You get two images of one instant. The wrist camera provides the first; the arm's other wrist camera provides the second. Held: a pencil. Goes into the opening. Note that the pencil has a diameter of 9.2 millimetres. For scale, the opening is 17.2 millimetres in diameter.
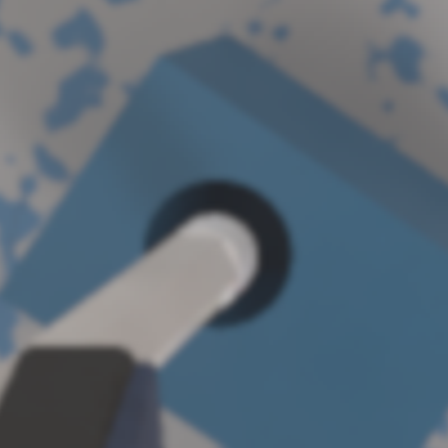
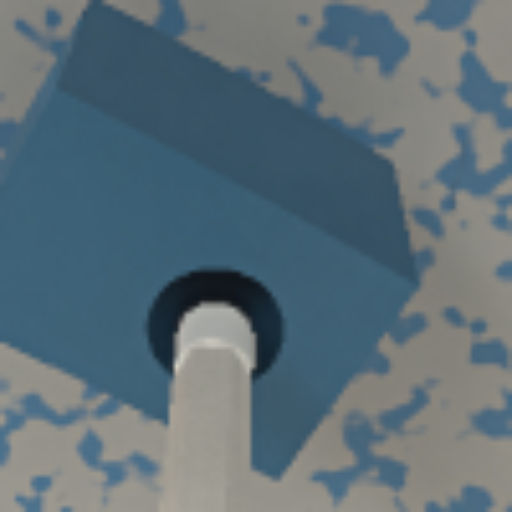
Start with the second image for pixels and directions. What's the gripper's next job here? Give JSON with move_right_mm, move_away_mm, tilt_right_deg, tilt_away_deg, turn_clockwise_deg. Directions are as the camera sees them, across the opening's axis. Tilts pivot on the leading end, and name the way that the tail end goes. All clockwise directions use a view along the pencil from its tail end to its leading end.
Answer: {"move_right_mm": 0.0, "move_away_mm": 0.0, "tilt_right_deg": 0, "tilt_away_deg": 0, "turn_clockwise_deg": 0}

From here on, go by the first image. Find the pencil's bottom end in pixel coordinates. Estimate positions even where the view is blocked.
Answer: (216, 255)

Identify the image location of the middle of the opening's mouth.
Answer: (217, 253)

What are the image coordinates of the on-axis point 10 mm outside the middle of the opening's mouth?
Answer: (201, 267)

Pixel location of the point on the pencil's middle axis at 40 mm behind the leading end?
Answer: (141, 318)

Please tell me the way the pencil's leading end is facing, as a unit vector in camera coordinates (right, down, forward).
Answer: [0.00, -0.07, 1.00]

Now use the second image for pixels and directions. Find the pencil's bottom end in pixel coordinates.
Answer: (215, 333)

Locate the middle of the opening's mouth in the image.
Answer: (215, 330)

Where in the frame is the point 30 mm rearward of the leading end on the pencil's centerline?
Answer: (207, 455)

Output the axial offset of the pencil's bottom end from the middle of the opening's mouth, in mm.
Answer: 0.9 mm

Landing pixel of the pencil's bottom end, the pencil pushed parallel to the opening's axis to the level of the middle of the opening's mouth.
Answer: (215, 330)

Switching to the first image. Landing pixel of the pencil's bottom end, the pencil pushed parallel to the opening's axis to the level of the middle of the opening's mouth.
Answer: (217, 253)

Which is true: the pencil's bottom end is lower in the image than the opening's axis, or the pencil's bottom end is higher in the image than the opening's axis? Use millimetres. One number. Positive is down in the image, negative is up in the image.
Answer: 0.0
